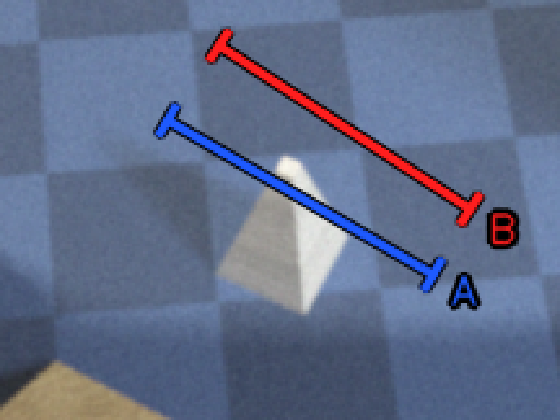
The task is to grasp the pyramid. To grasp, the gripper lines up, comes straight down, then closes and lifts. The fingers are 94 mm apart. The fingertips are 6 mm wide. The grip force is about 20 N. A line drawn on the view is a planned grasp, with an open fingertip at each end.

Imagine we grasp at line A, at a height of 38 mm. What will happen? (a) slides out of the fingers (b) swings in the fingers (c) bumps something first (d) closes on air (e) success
e
